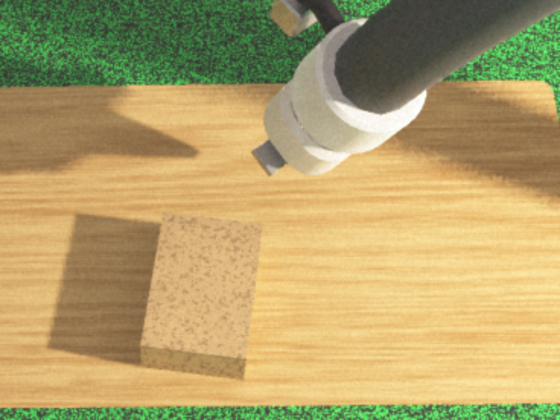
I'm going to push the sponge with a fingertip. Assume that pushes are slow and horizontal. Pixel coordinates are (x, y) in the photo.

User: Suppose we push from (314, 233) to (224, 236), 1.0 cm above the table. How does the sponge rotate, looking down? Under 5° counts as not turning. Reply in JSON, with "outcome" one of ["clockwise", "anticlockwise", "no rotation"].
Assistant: {"outcome": "anticlockwise"}
